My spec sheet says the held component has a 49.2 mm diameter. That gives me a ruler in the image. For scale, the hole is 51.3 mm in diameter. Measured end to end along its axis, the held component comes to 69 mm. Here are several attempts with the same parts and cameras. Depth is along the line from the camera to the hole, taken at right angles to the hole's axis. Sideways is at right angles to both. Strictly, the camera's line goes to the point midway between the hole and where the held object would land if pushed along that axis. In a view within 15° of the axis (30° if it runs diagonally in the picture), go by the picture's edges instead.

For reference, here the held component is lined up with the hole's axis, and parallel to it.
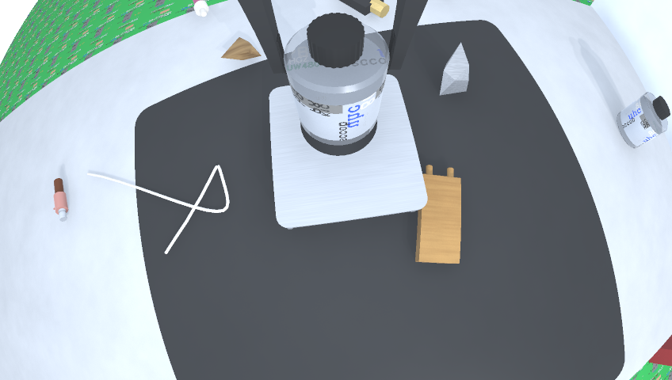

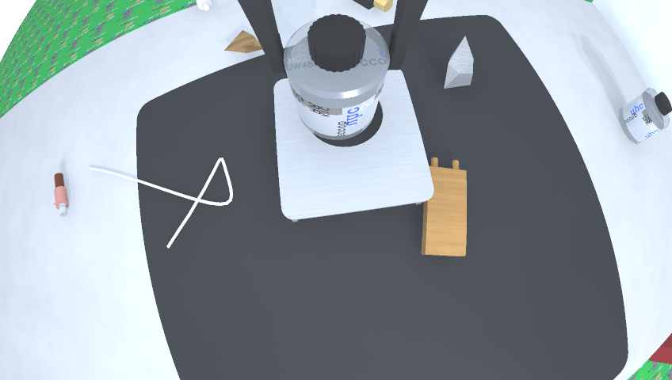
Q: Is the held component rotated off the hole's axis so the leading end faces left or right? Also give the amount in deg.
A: 1 degree left
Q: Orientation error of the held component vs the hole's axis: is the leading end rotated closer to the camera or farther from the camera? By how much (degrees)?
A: 6 degrees farther

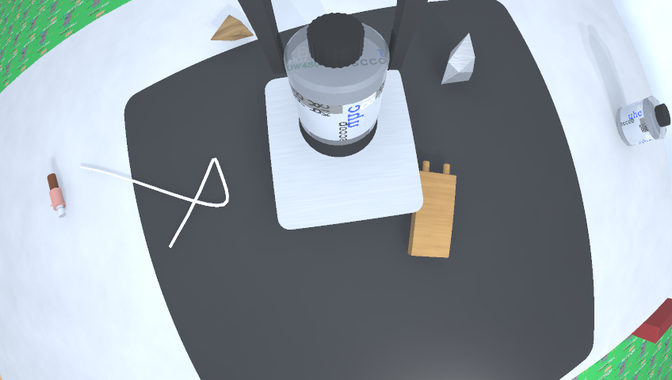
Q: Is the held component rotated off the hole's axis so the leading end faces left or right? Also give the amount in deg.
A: 3 degrees right
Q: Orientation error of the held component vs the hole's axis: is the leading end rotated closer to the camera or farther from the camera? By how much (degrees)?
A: 12 degrees closer

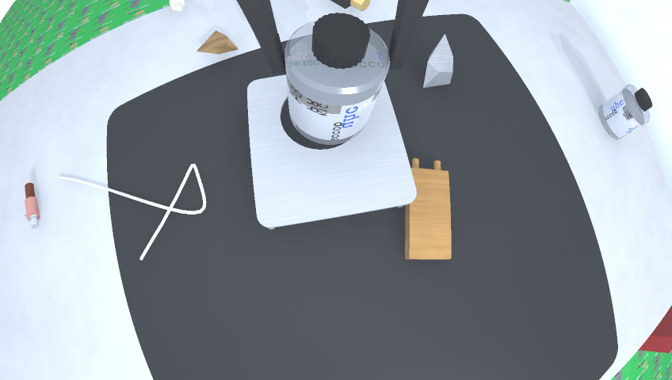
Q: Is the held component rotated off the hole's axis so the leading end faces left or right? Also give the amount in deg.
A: 3 degrees left
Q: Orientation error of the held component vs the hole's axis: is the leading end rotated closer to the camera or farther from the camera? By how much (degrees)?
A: 1 degree farther

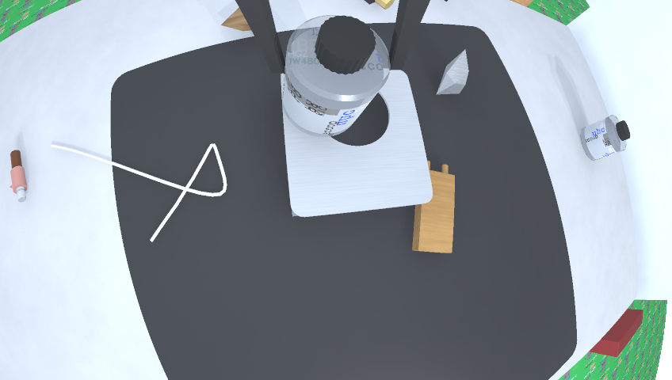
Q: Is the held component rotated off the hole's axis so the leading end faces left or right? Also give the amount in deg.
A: 2 degrees left
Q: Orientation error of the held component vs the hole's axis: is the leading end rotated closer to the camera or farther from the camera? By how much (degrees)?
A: 4 degrees farther

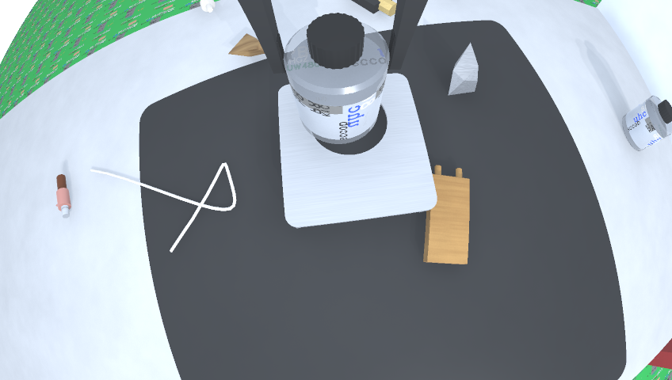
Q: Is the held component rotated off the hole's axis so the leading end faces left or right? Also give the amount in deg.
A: 0 degrees
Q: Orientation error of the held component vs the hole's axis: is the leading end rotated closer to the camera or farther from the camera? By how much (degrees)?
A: 1 degree farther

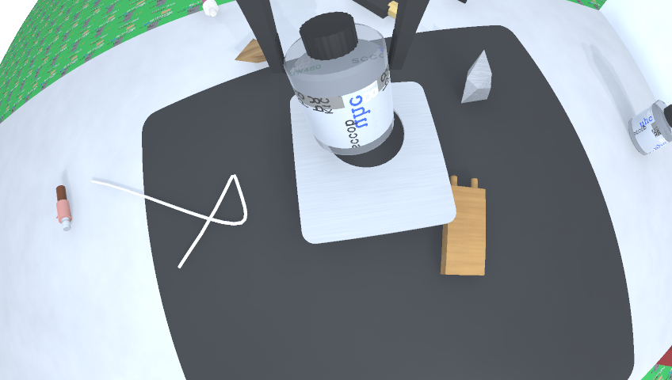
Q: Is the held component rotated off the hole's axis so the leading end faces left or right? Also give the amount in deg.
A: 13 degrees right
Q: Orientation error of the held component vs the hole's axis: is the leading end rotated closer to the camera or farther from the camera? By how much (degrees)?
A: 13 degrees closer

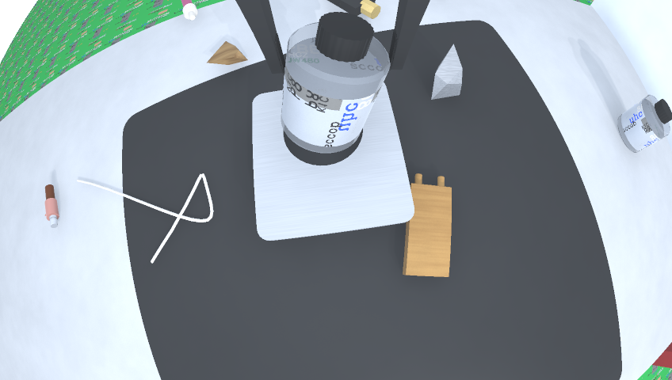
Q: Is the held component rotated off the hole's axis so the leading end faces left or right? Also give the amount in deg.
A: 14 degrees left
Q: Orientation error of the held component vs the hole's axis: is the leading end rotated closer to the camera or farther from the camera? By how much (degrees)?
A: 9 degrees closer
